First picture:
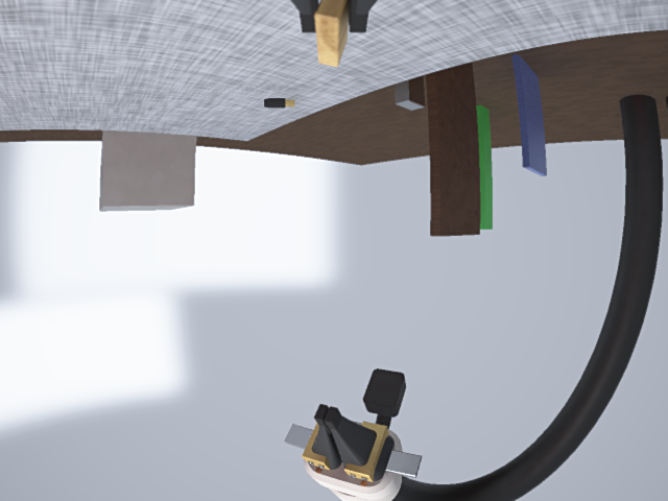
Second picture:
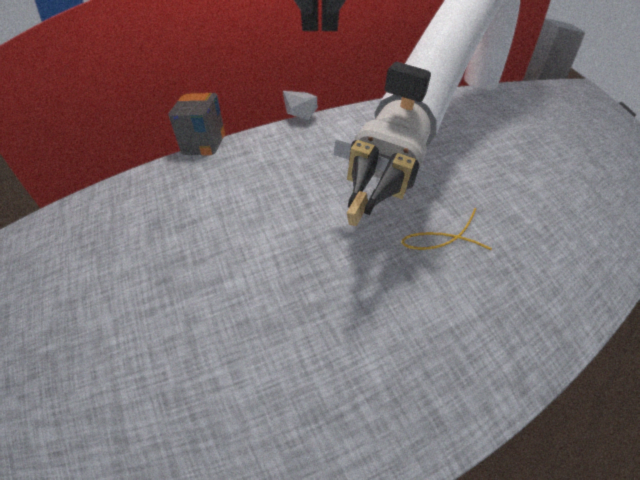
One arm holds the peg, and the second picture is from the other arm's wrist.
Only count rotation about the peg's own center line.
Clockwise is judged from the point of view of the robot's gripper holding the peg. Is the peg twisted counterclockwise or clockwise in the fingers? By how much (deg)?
Clockwise, 16°
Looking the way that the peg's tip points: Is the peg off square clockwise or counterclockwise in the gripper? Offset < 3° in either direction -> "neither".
Clockwise
